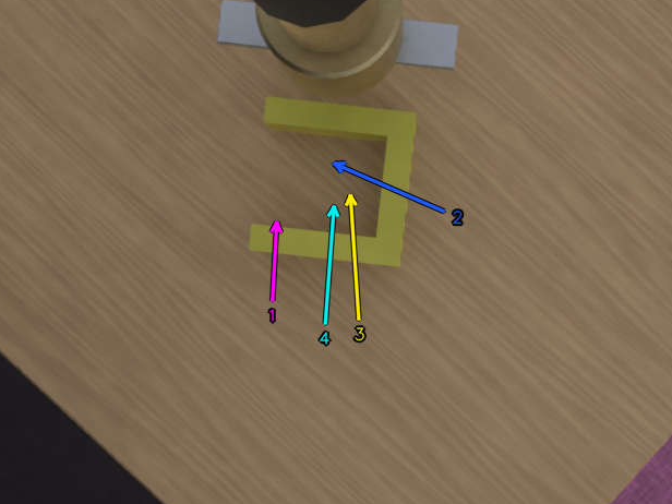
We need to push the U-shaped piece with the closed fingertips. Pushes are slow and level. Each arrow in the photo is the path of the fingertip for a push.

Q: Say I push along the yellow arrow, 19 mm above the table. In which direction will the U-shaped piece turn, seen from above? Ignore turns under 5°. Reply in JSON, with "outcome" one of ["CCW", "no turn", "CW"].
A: {"outcome": "no turn"}
